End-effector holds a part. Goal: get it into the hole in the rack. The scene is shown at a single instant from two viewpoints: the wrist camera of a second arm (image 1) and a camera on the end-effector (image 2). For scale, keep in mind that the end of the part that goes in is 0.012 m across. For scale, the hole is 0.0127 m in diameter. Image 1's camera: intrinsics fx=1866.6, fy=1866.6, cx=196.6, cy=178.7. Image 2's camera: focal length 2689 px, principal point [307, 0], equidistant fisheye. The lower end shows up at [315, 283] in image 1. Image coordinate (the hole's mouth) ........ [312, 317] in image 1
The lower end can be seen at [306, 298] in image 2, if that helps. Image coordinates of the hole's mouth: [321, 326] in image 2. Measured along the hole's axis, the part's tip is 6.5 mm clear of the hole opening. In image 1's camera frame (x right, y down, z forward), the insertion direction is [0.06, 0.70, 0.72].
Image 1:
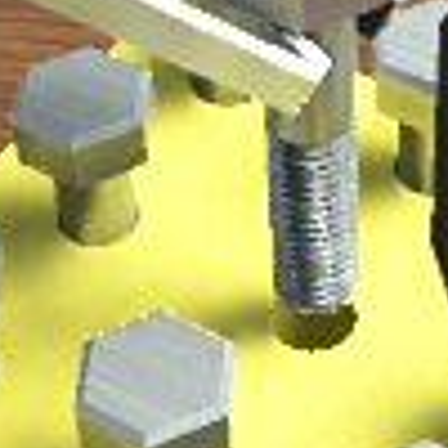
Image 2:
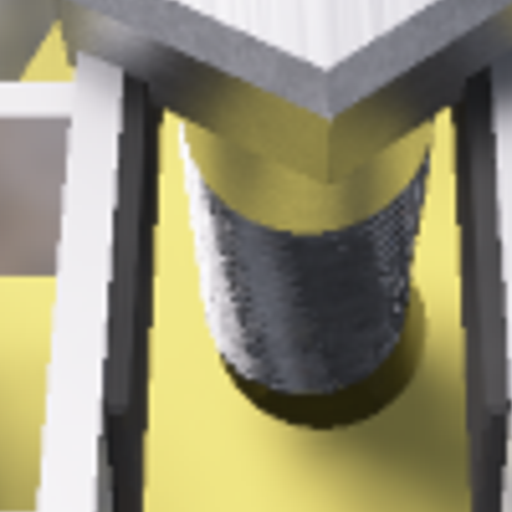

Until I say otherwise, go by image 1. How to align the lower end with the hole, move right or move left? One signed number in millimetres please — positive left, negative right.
0.5
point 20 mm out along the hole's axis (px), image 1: [309, 221]
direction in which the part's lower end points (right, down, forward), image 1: [0.06, 0.70, 0.72]
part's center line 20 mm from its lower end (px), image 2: [307, 195]
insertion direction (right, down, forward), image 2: [0.00, 0.37, 0.93]
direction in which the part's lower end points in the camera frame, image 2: [0.00, 0.37, 0.93]
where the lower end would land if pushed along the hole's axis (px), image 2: [306, 326]
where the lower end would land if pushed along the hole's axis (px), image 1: [316, 313]
